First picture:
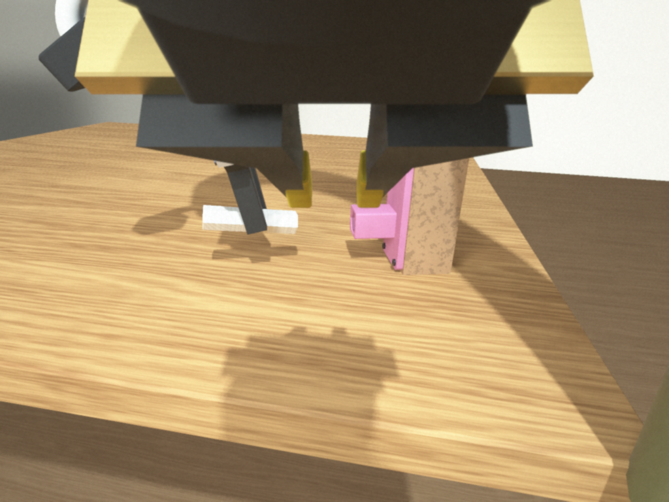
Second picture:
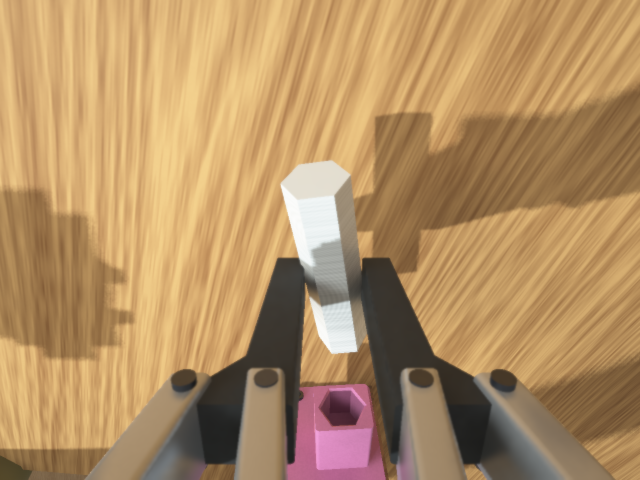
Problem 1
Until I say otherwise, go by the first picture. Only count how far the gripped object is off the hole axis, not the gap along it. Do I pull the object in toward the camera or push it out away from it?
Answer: Push it out away from the camera, 1 mm.

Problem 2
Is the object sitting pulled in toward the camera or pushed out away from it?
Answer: Pulled in toward the camera, 1 mm.

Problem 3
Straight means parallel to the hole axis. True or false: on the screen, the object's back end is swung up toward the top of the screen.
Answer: True

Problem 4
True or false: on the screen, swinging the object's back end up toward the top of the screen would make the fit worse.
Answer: True

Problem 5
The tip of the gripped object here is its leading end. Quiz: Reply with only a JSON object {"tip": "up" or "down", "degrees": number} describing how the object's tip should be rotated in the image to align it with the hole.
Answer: {"tip": "up", "degrees": 4}

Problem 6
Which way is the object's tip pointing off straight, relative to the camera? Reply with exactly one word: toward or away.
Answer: away
